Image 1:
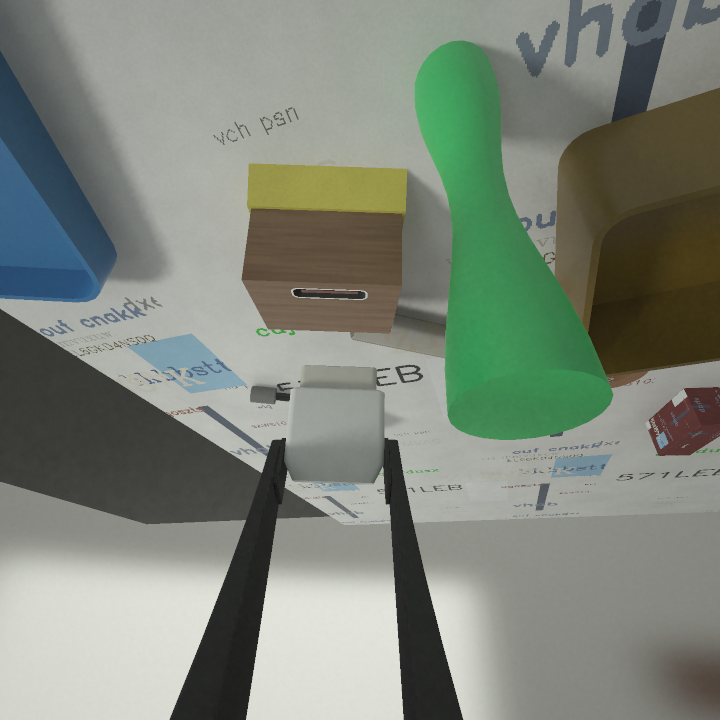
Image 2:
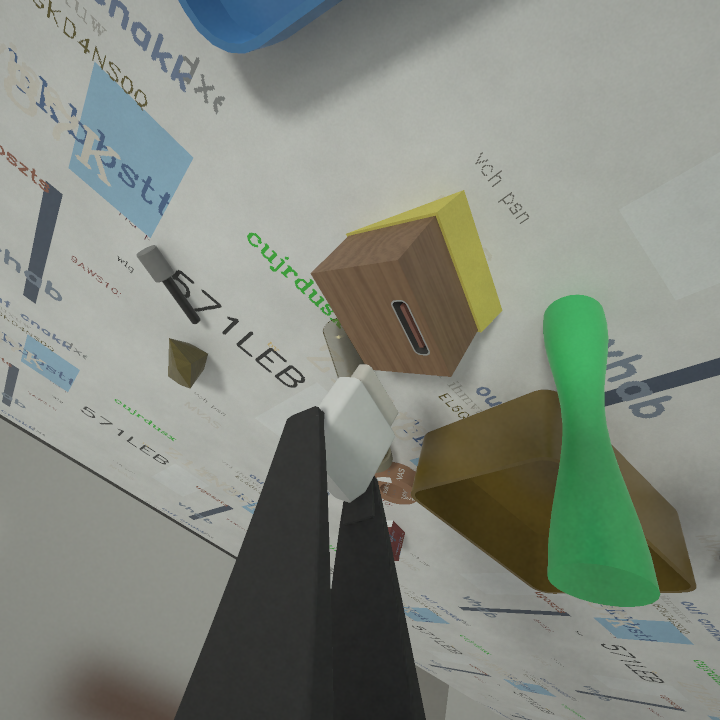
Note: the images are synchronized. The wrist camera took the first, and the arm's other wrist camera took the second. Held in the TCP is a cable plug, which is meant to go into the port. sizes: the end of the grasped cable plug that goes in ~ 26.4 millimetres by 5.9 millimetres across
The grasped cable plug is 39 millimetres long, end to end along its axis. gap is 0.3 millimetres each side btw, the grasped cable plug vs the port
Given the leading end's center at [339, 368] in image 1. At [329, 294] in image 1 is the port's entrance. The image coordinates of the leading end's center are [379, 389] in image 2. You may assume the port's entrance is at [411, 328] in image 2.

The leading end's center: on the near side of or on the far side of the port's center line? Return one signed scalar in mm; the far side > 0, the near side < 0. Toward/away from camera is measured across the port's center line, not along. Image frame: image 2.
4
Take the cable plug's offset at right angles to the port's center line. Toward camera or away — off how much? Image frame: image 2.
4 mm away from the camera.
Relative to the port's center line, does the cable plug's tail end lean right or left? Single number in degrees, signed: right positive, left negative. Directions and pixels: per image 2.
2
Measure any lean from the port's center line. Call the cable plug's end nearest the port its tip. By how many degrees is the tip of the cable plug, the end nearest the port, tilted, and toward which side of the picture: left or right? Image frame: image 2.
2° to the left
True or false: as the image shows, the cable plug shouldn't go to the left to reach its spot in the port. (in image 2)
False
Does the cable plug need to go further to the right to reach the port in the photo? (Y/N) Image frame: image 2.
N
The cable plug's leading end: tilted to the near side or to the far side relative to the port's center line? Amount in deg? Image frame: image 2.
far side, 2 degrees
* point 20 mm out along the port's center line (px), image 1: [326, 344]
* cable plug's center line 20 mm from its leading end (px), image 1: [336, 425]
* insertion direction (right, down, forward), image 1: [0.03, -0.95, 0.30]
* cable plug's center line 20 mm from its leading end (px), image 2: [352, 432]
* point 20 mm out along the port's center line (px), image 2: [386, 363]
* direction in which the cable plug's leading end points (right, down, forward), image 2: [0.48, -0.69, 0.54]
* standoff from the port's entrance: 29 mm
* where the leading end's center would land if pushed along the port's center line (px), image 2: [414, 338]
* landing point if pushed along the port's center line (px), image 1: [342, 295]
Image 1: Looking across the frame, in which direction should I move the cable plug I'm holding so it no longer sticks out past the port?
To the left.
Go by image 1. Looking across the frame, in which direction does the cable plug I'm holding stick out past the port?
To the right.
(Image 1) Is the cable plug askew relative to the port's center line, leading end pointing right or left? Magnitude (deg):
0 degrees
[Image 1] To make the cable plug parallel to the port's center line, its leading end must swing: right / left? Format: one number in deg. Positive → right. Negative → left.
0
